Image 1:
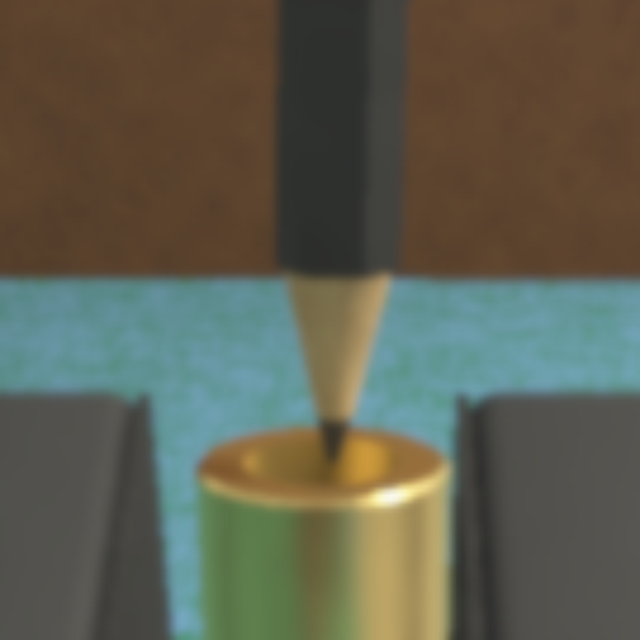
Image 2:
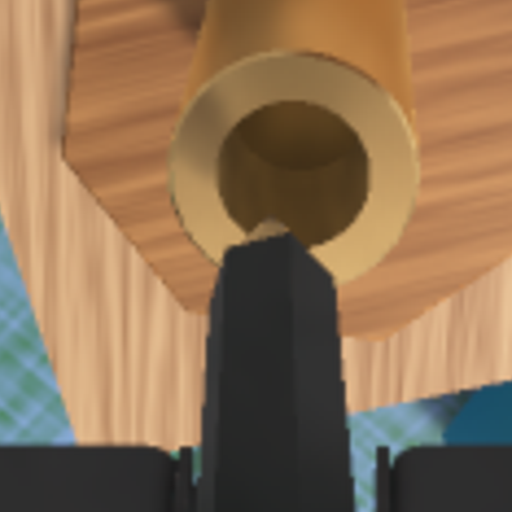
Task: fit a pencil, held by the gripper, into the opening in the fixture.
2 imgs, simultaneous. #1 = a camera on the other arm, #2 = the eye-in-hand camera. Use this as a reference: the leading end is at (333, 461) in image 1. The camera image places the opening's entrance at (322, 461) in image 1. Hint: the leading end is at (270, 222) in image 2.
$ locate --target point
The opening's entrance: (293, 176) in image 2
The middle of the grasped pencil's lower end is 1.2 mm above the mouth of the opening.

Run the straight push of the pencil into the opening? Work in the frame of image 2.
Not yet. Swing the pencil's tail end 2.4° left, pivoting on its leading end. Shift the pencil 1.5 mm right and 3.9 mm to the near side. Then guide it straight in.
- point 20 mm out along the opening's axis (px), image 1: (319, 226)
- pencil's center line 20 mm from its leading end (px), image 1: (338, 219)
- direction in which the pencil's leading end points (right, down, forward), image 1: [-0.02, 0.96, 0.29]
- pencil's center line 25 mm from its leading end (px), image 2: (272, 336)
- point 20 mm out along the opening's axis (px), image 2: (285, 260)
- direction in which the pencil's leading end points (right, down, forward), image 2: [-0.03, -0.48, 0.88]
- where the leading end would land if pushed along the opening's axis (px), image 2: (271, 217)
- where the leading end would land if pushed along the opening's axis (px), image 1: (333, 475)
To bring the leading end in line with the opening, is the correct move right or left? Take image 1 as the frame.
left
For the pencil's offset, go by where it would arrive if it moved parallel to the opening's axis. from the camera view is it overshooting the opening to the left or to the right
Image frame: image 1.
to the right
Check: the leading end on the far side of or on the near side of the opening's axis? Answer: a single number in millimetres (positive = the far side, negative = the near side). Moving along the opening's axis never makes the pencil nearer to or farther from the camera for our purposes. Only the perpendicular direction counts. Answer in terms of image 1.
-4.0
